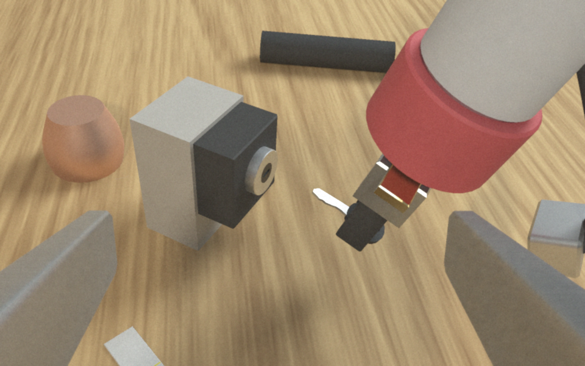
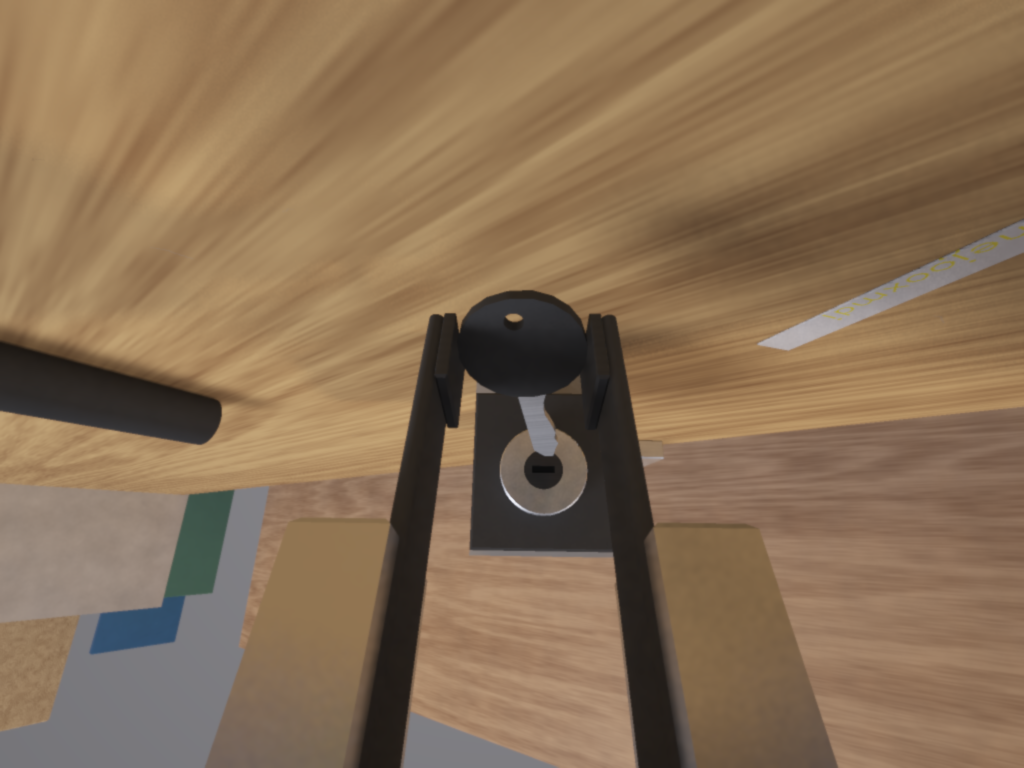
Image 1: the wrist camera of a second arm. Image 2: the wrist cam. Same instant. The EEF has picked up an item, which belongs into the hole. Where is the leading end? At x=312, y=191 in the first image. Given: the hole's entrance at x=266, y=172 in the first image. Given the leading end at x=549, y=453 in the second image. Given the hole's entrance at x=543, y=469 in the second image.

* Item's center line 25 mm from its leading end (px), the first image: x=348, y=212
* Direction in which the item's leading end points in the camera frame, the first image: [-0.84, -0.52, -0.15]
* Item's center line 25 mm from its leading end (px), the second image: x=532, y=388
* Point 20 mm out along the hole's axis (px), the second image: x=546, y=459
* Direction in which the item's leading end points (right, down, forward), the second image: [0.21, 0.70, 0.69]
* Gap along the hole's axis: 31.4 mm
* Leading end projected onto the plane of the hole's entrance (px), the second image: x=543, y=469
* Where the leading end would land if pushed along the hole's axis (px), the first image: x=266, y=172
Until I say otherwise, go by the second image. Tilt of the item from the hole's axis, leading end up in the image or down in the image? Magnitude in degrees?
26° down
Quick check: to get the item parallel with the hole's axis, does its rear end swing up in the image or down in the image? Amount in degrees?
26° down
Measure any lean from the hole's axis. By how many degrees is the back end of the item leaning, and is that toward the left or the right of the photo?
11°, toward the left.
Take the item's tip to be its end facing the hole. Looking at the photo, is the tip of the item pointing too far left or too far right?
It's pointing too far right.
